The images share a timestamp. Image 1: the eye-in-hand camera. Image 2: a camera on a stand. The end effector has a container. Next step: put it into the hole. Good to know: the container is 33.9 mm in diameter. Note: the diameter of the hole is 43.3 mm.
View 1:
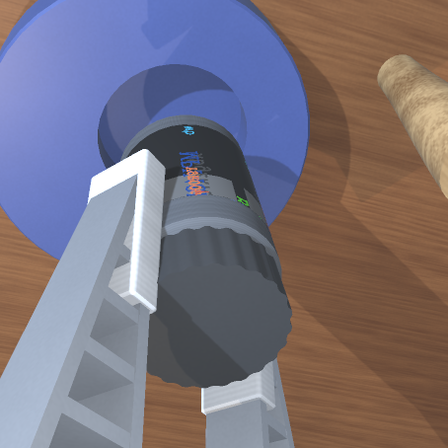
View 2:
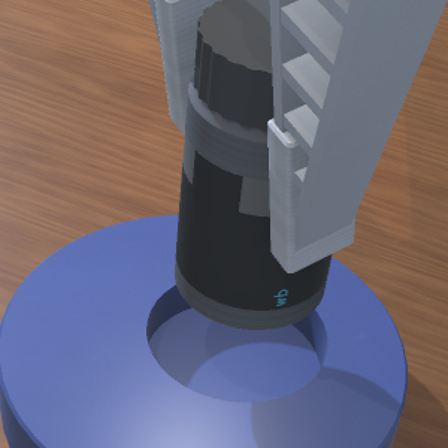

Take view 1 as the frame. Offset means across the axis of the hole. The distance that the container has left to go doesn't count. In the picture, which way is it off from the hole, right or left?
right
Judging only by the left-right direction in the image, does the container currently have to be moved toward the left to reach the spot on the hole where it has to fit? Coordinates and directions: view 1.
Yes
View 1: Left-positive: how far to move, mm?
1 mm
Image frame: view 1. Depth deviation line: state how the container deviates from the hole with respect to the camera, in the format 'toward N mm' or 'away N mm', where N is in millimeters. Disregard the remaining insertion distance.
away 1 mm
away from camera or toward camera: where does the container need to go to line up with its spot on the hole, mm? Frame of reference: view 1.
toward camera, 1 mm
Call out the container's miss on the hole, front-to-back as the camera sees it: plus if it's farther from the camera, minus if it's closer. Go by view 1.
+1 mm
